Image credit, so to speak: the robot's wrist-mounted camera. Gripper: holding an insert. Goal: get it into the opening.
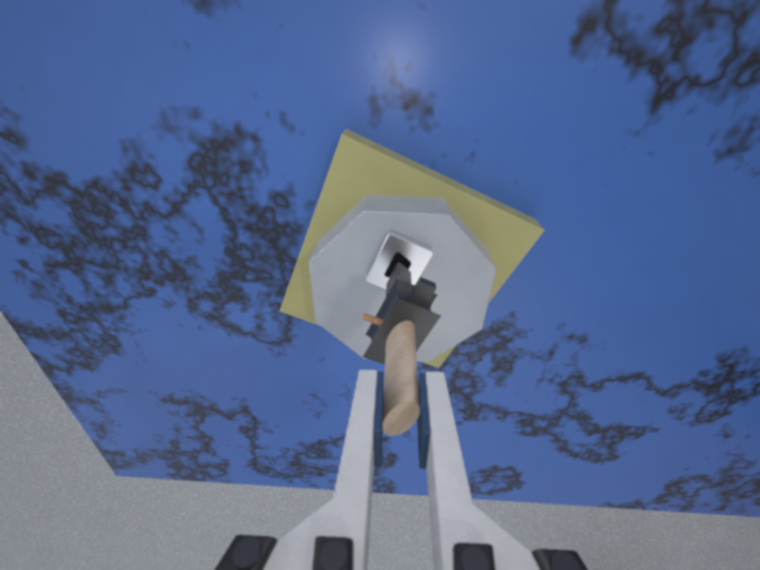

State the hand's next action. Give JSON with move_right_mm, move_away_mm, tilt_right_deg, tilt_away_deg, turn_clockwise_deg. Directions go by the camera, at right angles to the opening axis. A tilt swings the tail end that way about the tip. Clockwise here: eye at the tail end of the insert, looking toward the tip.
{"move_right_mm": -0.4, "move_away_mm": -0.3, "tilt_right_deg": 0, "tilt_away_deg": 0, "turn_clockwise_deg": 0}

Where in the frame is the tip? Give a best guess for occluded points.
(399, 276)

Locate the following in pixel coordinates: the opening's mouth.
(398, 267)

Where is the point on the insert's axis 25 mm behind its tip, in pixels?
(399, 308)

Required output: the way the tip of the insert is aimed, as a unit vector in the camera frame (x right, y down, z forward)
[0.04, -0.54, 0.84]

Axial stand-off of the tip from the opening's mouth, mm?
7.8 mm

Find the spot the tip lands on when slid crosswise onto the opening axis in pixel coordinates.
(398, 275)

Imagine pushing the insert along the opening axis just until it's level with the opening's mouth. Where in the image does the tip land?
(399, 267)
